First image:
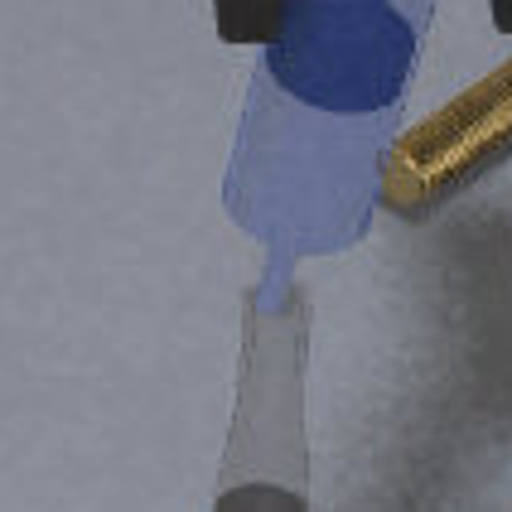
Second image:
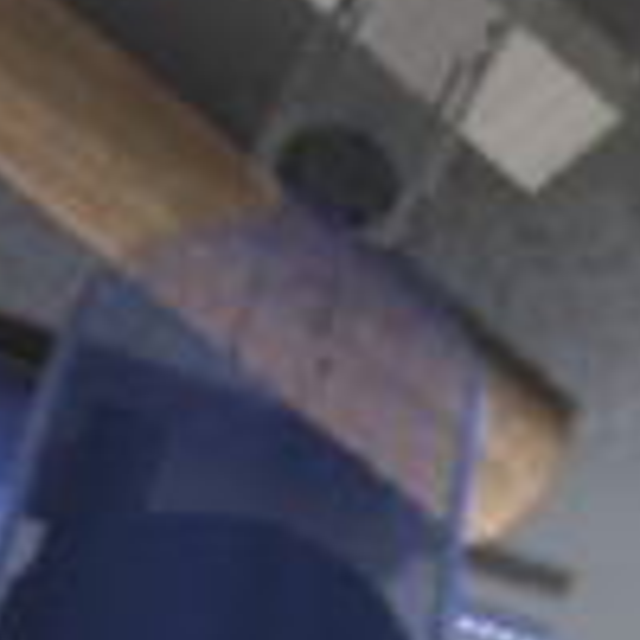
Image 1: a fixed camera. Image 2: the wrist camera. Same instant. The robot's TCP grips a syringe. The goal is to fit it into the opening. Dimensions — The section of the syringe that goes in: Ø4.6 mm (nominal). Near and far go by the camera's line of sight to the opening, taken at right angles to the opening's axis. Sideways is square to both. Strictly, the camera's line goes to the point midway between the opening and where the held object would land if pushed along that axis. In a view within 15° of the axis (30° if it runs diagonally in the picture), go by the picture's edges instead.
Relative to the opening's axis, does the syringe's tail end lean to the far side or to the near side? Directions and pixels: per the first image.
Far side
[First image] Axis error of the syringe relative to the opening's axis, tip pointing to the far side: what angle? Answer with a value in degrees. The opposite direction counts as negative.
-2
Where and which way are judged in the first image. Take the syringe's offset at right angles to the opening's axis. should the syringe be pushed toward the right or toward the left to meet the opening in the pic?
toward the right
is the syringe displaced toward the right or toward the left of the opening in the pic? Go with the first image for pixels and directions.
toward the left
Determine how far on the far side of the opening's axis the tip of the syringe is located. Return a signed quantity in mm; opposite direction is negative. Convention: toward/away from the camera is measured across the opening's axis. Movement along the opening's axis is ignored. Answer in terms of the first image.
-1.9
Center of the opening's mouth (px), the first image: (278, 297)
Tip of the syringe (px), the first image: (268, 304)
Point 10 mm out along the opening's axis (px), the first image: (283, 243)
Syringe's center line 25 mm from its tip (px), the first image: (307, 166)
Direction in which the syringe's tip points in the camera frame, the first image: [-0.15, 0.63, 0.76]
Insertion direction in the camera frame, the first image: [0.00, 0.63, 0.78]
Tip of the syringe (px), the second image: (312, 208)
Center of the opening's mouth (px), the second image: (338, 177)
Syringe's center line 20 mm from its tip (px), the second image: (266, 409)
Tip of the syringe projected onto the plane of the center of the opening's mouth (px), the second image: (314, 204)
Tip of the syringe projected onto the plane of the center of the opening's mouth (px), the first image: (268, 306)
